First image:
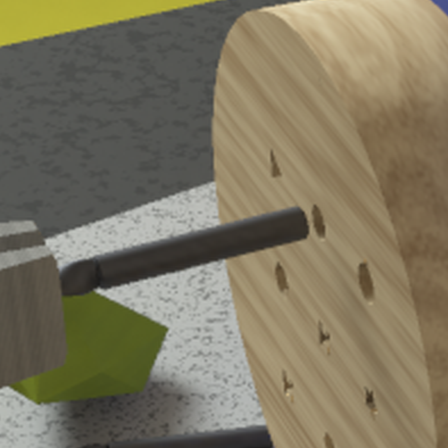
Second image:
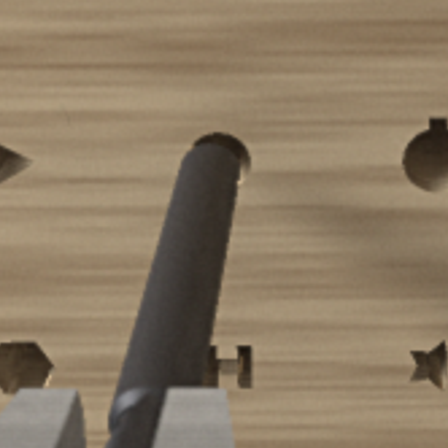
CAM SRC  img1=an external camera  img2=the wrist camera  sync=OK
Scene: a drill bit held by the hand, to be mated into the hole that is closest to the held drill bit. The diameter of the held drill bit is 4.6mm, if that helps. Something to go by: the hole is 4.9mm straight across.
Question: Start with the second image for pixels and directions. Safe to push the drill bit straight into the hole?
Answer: Yes. It's lined up and straight, so guide it straight in.
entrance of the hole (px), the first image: (318, 222)
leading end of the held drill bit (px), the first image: (304, 221)
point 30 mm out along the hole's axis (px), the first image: (98, 271)
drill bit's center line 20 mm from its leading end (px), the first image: (159, 257)
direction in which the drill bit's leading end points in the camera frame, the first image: [0.89, -0.27, 0.36]
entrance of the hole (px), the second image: (219, 161)
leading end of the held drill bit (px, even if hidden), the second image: (210, 168)
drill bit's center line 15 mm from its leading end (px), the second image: (185, 280)
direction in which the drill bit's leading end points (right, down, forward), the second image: [-0.01, -0.30, 0.95]
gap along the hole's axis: 1.9 mm
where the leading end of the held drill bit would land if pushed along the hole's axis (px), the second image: (213, 157)
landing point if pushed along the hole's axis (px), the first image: (317, 218)
